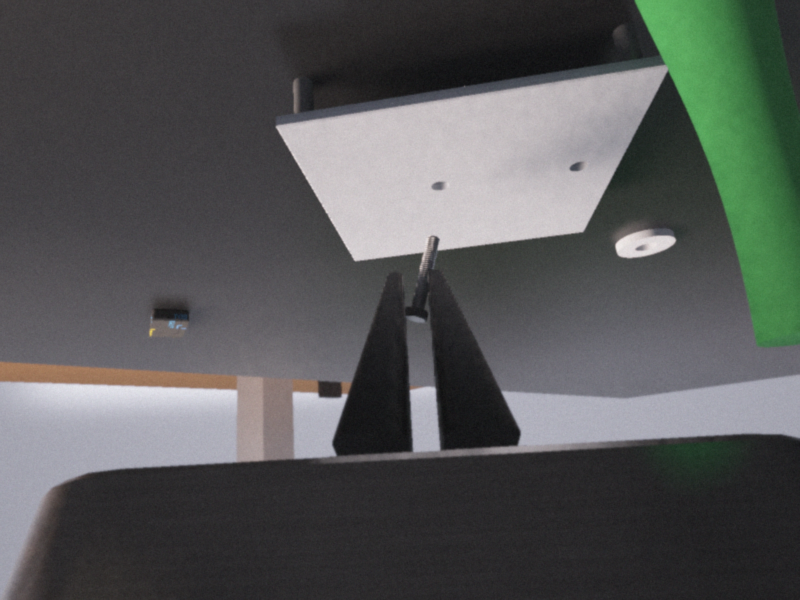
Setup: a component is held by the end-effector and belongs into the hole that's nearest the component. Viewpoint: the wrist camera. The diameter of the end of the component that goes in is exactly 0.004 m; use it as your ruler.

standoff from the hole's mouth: 16.4 mm
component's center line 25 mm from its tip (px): (415, 316)
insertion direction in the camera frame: [-0.08, -0.95, 0.30]
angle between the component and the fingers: 27 degrees
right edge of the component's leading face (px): (440, 238)
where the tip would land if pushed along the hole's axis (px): (428, 189)
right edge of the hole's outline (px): (449, 184)
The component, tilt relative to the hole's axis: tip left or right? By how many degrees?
right, 18 degrees
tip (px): (433, 237)
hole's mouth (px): (439, 186)
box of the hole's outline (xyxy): [430, 181, 449, 190]
